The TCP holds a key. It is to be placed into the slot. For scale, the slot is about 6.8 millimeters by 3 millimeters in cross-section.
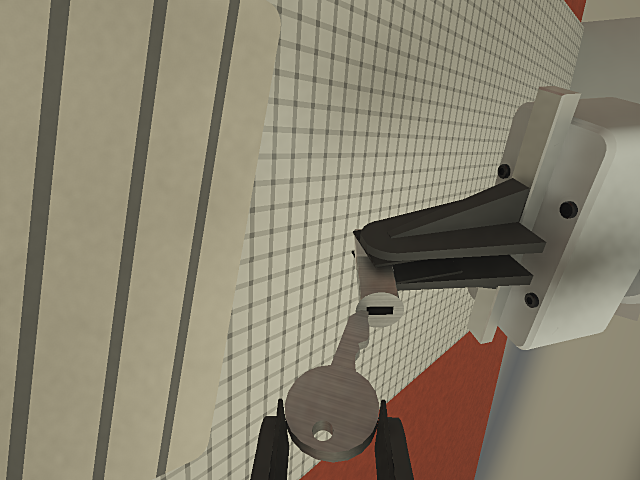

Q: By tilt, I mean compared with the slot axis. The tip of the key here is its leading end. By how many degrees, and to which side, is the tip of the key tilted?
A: 18° to the right

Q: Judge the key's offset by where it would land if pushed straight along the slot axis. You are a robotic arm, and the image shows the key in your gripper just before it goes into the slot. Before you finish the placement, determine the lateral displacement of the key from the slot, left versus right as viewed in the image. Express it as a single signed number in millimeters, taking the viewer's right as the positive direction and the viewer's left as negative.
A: -4 mm

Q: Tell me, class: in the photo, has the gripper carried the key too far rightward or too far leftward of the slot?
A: It has carried it too far leftward.

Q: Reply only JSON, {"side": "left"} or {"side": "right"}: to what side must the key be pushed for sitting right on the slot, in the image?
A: {"side": "right"}
